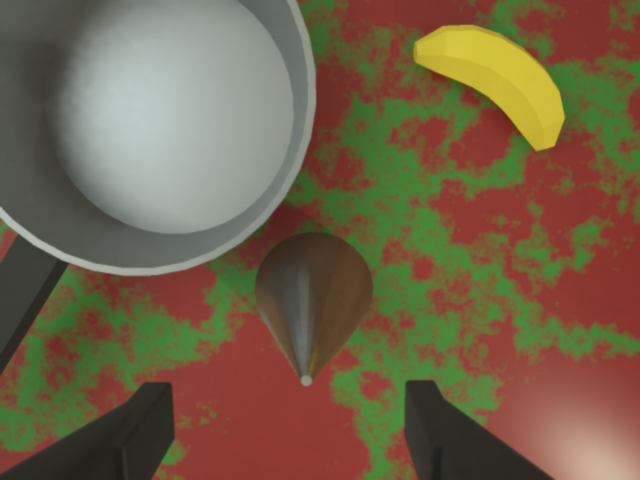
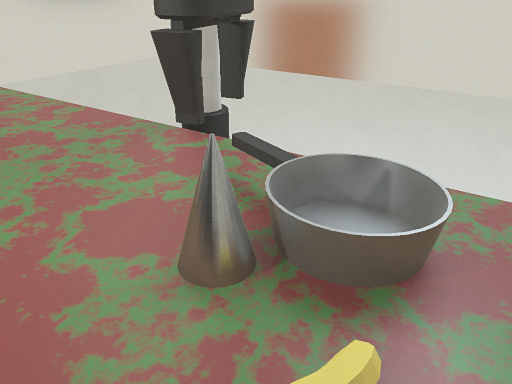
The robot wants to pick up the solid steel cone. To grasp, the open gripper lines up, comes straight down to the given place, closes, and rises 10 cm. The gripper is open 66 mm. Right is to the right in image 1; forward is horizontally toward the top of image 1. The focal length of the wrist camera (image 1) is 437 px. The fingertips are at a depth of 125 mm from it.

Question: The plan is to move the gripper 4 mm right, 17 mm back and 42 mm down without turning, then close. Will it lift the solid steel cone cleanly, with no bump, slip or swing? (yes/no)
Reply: no

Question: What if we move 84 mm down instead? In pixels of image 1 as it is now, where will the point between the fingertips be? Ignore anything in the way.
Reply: (302, 319)
